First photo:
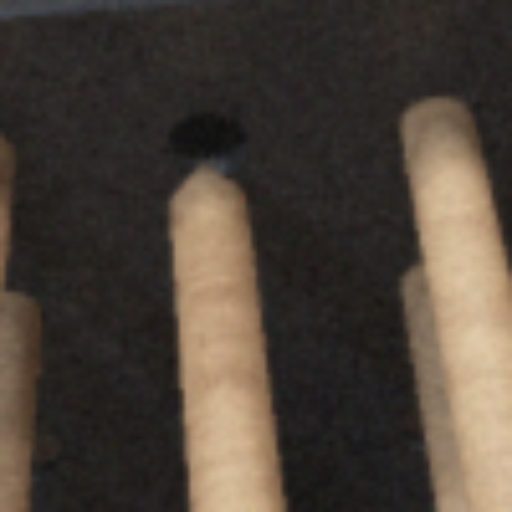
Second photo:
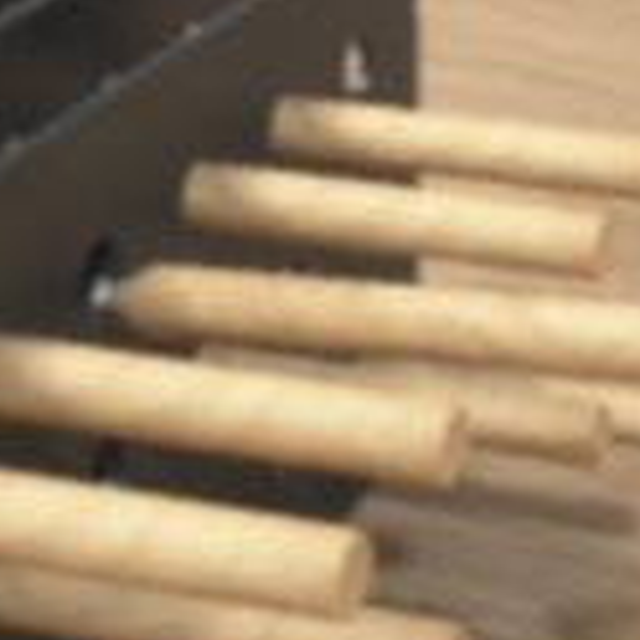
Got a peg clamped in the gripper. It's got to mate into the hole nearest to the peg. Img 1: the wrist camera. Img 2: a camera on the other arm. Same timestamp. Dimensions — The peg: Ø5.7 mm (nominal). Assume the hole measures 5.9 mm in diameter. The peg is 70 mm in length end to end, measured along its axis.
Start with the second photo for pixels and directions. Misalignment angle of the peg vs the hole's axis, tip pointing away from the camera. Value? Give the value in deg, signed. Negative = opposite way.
-1

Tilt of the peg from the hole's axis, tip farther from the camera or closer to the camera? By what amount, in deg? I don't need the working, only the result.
1° closer

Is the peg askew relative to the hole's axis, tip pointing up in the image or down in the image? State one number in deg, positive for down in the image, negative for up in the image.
3

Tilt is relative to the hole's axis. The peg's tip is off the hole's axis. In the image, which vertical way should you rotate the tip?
Up

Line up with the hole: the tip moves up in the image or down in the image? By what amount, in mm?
1.5 mm up

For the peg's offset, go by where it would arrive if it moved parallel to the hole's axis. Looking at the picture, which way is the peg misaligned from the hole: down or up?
Down

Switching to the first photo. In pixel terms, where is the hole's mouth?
[208, 146]

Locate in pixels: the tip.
[205, 174]

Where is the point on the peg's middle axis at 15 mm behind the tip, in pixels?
[220, 329]

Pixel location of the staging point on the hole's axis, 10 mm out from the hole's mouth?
[212, 247]

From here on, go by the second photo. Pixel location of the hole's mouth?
[100, 276]

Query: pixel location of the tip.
[114, 298]

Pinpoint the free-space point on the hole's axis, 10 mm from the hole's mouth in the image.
[213, 292]

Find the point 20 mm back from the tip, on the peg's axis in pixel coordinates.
[347, 318]

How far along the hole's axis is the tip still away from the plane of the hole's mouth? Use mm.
1.4 mm

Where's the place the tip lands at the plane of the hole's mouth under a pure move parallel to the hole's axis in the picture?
[99, 296]

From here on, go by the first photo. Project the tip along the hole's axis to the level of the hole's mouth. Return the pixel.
[204, 161]
